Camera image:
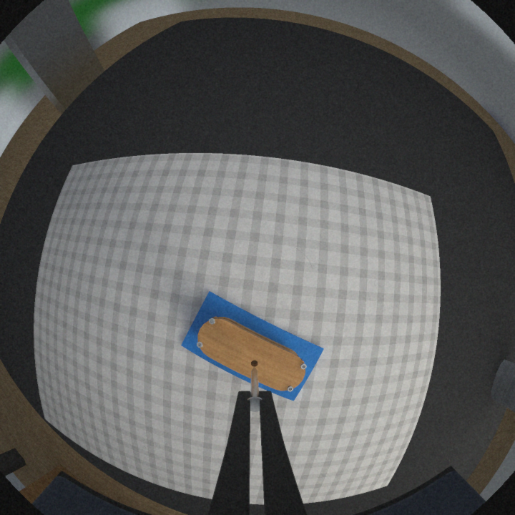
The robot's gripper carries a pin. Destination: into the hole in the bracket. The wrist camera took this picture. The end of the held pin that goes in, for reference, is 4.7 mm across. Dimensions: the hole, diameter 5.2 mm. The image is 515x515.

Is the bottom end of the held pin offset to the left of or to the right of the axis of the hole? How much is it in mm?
0 mm

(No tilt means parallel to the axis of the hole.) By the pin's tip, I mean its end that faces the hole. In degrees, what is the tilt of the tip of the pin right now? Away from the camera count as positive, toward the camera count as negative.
-12°

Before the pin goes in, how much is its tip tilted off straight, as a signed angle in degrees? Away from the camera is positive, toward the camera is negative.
-12°

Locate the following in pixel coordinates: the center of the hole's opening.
(254, 363)

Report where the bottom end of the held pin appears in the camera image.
(254, 367)

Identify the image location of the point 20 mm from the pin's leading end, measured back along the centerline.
(254, 382)

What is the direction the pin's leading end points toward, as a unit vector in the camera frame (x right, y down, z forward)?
[-0.02, 0.01, 1.00]

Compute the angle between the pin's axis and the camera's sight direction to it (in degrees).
30 degrees

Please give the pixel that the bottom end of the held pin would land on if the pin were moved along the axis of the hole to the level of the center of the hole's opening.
(254, 363)

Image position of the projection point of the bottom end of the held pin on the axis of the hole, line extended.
(254, 367)
